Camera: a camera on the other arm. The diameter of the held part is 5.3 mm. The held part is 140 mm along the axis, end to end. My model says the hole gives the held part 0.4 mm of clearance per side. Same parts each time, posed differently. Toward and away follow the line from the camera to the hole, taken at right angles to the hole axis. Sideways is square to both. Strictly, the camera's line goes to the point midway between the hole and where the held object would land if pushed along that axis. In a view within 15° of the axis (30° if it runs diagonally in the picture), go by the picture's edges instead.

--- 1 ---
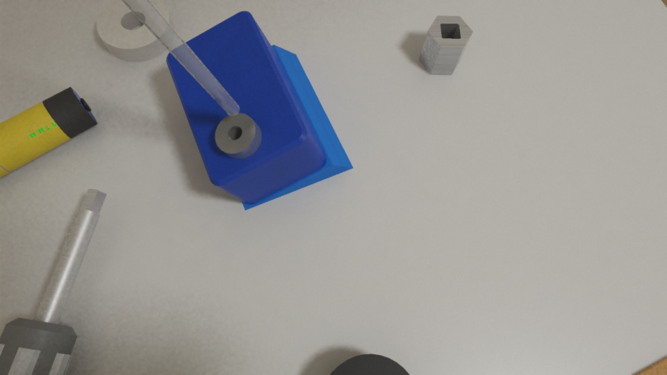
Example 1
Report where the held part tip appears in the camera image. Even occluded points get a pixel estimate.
(233,109)
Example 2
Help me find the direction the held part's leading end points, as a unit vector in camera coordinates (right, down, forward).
[0.15, 0.25, 0.96]

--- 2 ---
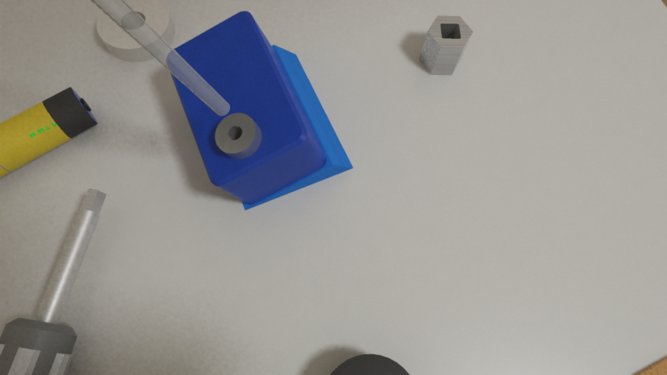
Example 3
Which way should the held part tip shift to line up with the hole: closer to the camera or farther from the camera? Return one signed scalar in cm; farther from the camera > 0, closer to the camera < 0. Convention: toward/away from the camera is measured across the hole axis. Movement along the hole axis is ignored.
0.75
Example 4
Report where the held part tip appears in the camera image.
(222,108)
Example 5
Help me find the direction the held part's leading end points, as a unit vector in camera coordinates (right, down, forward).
[0.23, 0.27, 0.93]

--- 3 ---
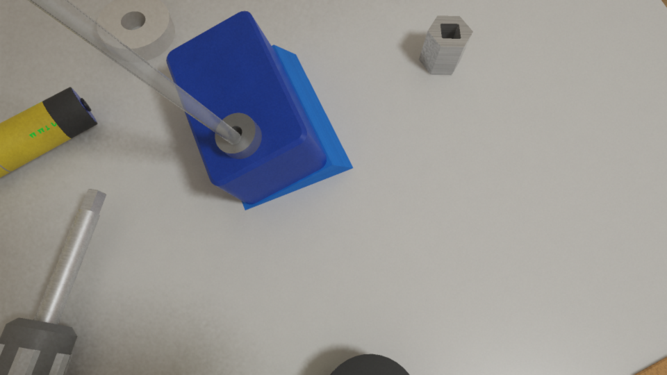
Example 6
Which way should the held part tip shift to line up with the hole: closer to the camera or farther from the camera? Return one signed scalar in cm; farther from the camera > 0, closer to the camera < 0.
0.17
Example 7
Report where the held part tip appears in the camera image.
(234,138)
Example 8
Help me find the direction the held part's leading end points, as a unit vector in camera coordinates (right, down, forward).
[0.24, 0.23, 0.94]

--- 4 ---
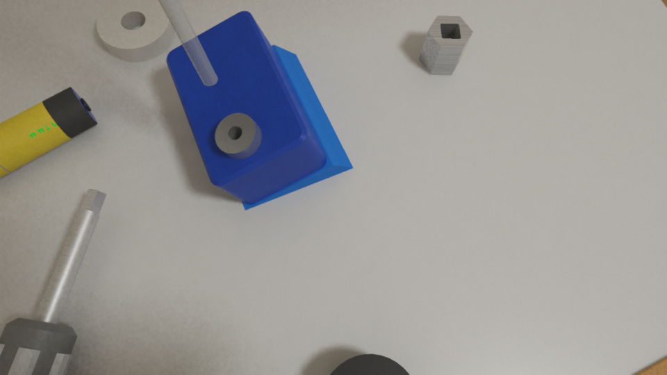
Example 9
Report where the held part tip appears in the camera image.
(210,80)
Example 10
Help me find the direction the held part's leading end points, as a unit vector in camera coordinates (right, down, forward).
[0.13, 0.49, 0.86]
